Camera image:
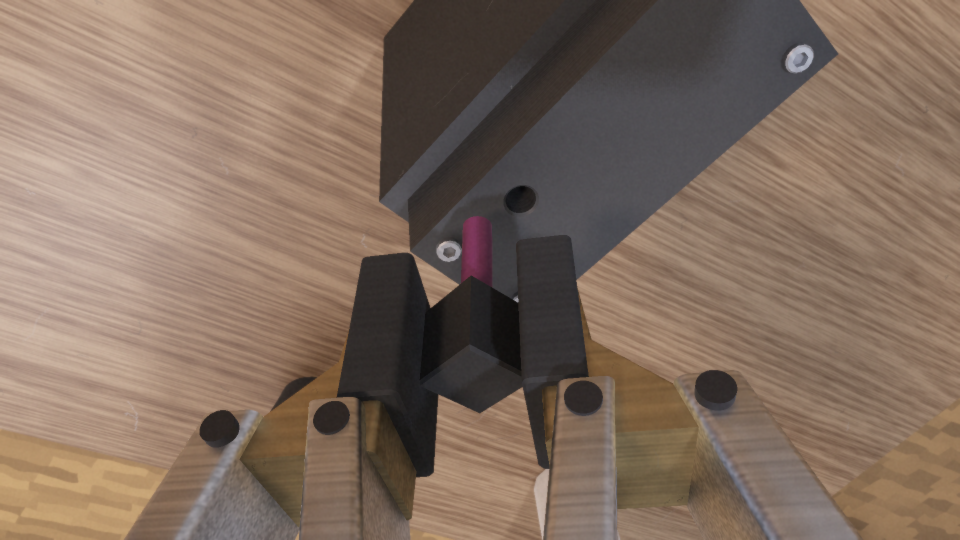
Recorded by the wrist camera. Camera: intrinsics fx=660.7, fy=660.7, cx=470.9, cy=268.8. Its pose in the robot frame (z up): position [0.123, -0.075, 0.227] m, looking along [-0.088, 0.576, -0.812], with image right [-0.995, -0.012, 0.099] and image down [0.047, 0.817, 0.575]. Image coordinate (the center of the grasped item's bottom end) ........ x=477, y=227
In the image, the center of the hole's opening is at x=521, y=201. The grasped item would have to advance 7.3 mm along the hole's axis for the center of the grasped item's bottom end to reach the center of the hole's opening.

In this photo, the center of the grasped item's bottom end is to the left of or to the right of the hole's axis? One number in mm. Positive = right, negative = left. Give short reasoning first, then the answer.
Leading end at x=477, y=227, hole at x=521, y=201
Gap along the axis ≈ 7.3 mm
Pushed straight in, it lands at x=473, y=207
Its miss has a component of 47.8 px left
Scale that way ≈ 5.2 px/mm
Offset = 47.8 / 5.2 = 9.2 mm
Final answer: -9.2

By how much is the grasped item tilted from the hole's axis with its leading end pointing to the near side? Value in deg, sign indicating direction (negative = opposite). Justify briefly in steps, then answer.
Leading end at x=477, y=227
30 mm back along its center line: x=475, y=361
If it were straight, that would be at x=499, y=334
The difference has a component of 23.5 px to the far side
At about 4.99 px/mm, that's 23.5 / 4.99 = 4.7 mm
Its back end leans asin(4.7 / 30) = 9° that way, so its leading end points to the near side
Final answer: 9

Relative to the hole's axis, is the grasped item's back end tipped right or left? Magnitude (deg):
Left, 9°

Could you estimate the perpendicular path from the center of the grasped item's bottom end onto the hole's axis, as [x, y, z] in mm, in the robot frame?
[-9.3, -1.0, 0.0]

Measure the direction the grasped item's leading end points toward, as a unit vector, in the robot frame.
[-0.11, -0.19, -0.97]

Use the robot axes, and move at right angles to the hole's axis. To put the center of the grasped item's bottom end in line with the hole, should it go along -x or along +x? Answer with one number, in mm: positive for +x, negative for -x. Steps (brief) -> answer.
Move right ≈ 9.2 mm, along [-0.97, -0.26, 0.00]
Move to the far side ≈ 1.4 mm, along [-0.26, 0.97, 0.00]
x: 9.2 × -0.97 + 1.4 × -0.26 = -9.3 mm
Final answer: -9.3
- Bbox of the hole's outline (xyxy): [506, 187, 536, 214]
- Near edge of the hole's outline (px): x=518, y=188
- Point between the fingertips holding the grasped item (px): x=475, y=294
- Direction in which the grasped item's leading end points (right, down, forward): [0.02, -0.72, 0.69]
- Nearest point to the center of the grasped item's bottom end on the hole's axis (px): x=527, y=220
